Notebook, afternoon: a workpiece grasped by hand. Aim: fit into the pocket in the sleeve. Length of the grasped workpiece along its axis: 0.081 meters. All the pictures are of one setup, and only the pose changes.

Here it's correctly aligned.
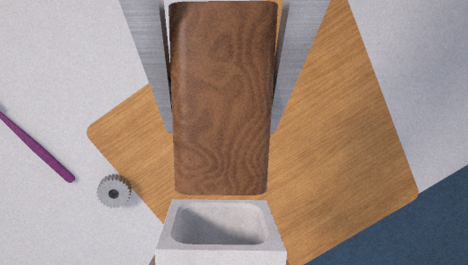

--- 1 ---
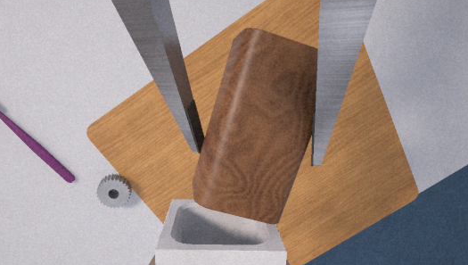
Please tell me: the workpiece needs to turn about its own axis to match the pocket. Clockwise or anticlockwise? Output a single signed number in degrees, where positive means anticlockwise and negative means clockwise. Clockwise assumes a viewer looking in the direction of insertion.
-5
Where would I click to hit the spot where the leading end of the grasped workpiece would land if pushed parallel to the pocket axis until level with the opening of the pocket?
[231, 220]
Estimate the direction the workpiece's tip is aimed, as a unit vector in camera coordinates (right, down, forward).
[-0.28, 0.93, 0.24]

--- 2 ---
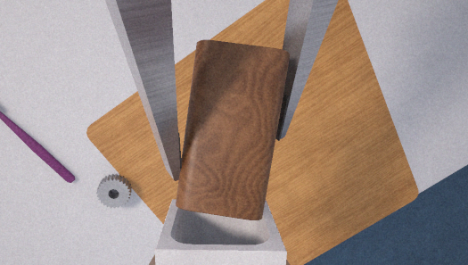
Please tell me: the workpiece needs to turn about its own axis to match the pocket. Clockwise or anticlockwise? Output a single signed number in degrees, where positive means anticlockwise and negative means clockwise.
+3
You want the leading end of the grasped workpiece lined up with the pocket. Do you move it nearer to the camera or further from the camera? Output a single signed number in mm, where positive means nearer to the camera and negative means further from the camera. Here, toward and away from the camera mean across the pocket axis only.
+2.9
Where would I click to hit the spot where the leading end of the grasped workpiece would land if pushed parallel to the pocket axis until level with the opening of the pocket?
[219, 218]
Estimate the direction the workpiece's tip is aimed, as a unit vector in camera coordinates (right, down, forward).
[-0.14, 0.98, 0.13]

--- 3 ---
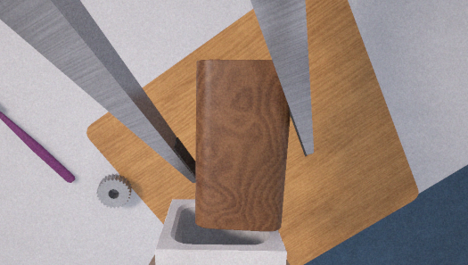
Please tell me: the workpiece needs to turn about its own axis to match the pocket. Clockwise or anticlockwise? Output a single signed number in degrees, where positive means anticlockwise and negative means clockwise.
+3
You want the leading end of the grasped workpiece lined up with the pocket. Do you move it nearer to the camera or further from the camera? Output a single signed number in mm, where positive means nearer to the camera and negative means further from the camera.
+5.6
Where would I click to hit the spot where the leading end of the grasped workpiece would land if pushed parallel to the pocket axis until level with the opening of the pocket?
[237, 217]
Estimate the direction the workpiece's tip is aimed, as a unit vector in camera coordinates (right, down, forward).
[-0.01, 0.97, 0.25]

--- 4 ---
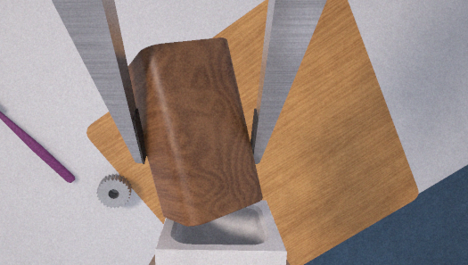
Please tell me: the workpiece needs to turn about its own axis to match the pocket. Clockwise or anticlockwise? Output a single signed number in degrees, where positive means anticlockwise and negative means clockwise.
-31
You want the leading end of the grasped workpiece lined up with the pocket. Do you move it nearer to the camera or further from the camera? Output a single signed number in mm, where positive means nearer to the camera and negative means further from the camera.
-2.7
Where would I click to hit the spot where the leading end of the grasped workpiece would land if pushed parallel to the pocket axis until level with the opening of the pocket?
[211, 222]
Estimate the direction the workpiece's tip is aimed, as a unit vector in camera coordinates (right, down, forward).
[0.24, 0.96, 0.13]

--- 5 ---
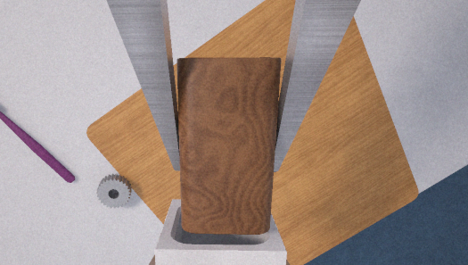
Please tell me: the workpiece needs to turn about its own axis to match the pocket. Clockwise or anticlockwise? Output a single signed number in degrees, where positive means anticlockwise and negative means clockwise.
+1
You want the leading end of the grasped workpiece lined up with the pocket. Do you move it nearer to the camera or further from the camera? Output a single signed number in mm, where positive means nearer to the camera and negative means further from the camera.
+0.3
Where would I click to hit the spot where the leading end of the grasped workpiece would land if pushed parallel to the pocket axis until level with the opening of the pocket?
[224, 220]
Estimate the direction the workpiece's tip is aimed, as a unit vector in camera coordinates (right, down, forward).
[0.00, 0.95, 0.31]

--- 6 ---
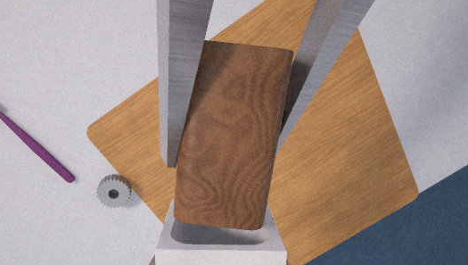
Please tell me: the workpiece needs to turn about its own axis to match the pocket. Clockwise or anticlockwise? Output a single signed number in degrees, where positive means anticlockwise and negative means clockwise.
0
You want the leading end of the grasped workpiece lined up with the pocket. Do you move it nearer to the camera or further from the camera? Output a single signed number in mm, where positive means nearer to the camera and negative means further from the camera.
-2.6
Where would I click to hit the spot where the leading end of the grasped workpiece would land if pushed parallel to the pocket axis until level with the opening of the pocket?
[217, 222]
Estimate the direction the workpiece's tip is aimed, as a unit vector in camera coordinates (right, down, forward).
[-0.10, 0.95, 0.30]

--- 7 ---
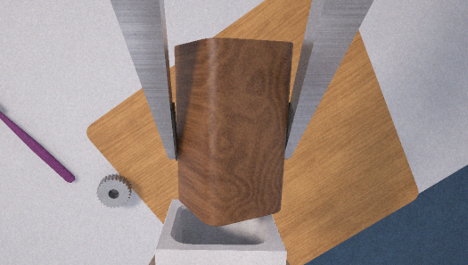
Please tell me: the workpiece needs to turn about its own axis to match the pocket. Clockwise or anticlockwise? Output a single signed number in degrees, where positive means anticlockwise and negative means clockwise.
-28
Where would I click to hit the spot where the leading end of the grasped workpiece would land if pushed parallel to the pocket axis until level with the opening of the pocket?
[227, 220]
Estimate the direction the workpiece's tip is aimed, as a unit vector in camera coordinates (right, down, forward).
[0.00, 0.96, 0.30]
